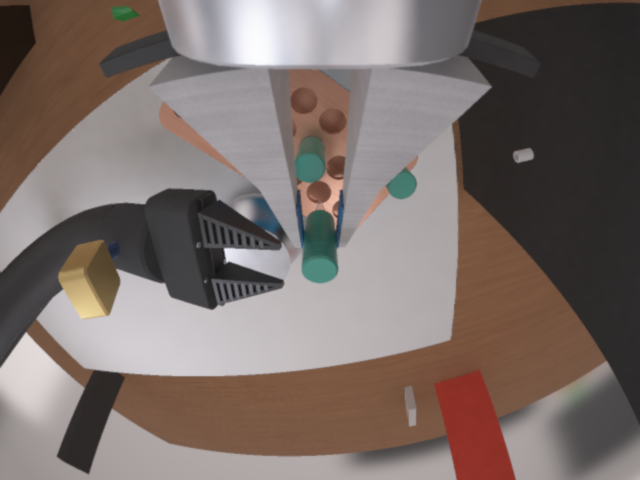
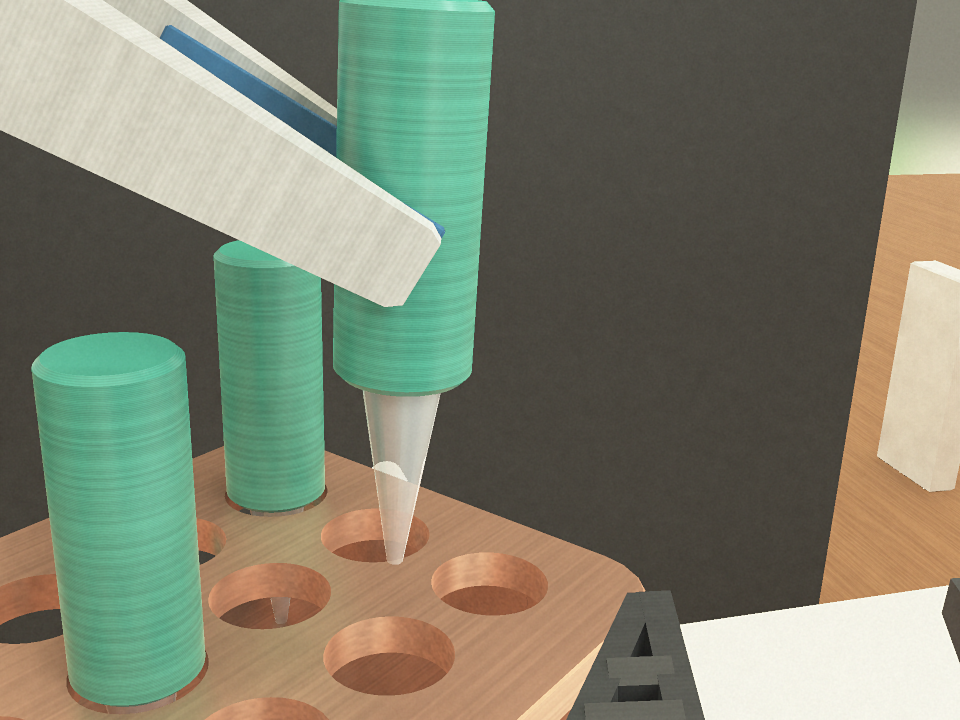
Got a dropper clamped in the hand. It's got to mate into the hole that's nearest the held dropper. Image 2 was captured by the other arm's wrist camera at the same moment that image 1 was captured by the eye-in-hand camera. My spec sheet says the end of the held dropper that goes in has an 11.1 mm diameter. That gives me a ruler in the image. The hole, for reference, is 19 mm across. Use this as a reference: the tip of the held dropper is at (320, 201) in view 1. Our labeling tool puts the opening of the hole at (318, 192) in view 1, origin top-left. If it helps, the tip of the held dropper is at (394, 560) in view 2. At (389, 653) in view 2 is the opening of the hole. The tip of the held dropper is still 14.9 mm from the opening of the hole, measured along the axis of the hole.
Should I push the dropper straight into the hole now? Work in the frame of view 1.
Yes. It's lined up and straight, so slide it straight in.
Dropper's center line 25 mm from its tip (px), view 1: (320, 219)
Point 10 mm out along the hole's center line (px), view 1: (318, 197)
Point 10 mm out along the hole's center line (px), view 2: (389, 593)
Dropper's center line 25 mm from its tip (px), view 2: (401, 395)
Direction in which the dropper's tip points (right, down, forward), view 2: [-0.06, 0.94, 0.34]
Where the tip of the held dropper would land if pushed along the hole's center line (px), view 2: (394, 650)
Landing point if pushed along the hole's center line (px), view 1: (320, 193)
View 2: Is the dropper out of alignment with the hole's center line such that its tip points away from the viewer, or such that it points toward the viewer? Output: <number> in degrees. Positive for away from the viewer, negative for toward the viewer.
0
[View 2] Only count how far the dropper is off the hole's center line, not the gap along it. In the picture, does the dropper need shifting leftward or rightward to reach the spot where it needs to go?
It needs shifting leftward.
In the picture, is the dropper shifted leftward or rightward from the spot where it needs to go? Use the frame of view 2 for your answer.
It's shifted rightward.
